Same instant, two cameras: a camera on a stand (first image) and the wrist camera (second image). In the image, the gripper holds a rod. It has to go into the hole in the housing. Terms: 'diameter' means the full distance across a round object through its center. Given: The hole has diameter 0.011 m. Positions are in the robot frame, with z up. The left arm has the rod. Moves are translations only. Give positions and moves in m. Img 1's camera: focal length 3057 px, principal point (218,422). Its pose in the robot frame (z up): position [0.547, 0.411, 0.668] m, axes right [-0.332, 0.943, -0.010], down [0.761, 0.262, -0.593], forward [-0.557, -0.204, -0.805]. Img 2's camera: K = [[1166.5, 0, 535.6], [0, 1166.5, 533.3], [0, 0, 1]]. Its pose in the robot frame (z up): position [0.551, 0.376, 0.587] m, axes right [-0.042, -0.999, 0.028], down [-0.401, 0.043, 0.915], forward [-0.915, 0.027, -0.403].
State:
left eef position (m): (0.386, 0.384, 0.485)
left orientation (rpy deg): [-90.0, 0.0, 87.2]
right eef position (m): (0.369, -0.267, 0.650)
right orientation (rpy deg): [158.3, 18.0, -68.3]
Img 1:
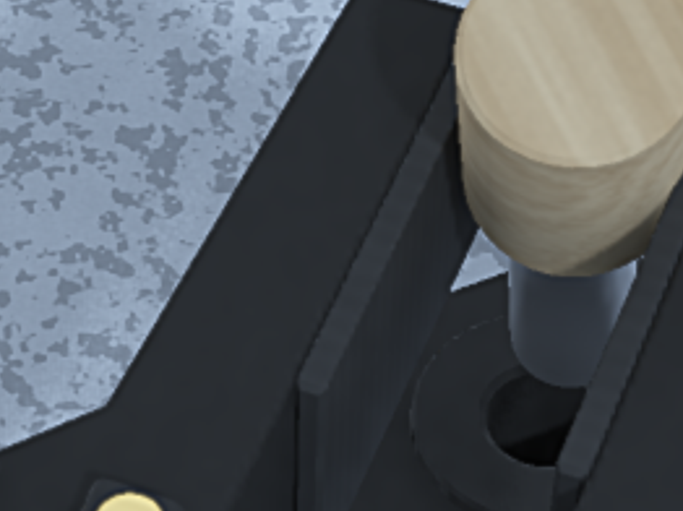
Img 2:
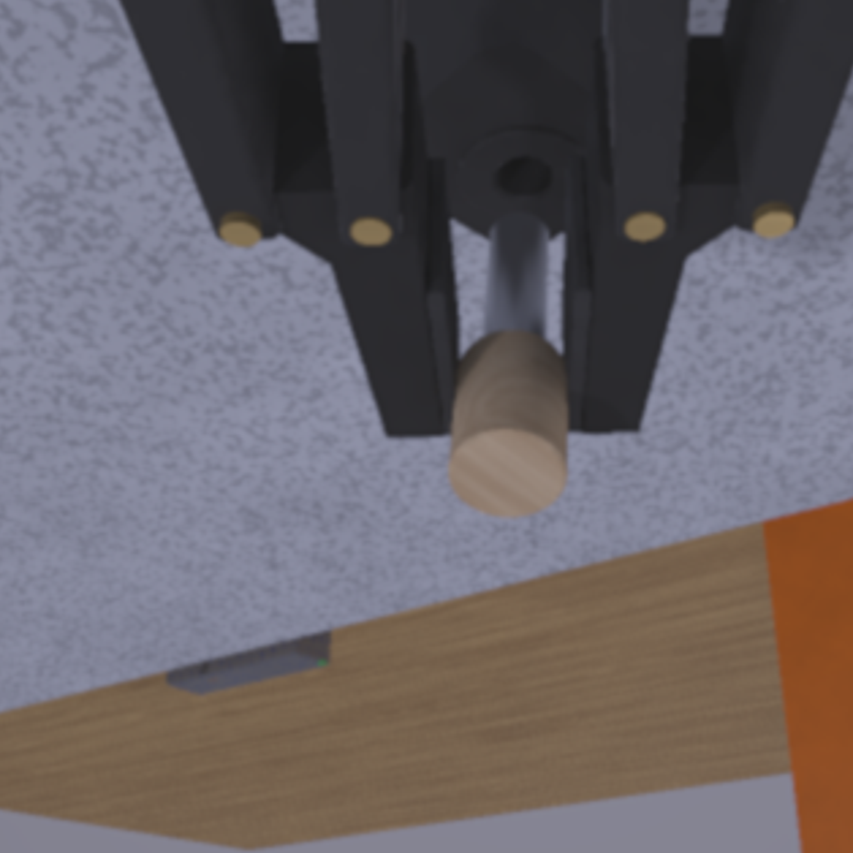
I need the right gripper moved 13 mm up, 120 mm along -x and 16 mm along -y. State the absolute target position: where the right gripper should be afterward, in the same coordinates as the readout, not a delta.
(0.249, -0.283, 0.663)

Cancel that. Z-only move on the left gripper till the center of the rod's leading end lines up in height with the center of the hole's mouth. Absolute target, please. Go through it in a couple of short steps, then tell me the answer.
Now at (0.386, 0.384, 0.485)
Move by (0.000, 0.000, -0.013)
x: 0.386 + 0.000 = 0.386
y: 0.384 + 0.000 = 0.384
z: 0.485 - 0.013 = 0.472
Answer: (0.386, 0.384, 0.472)
